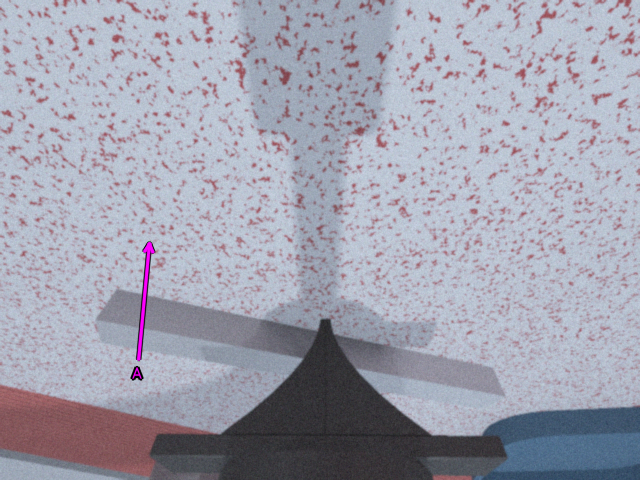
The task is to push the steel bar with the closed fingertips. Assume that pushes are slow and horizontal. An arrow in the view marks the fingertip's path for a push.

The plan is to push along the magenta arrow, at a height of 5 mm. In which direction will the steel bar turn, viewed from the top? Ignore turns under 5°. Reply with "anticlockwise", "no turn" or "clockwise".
clockwise
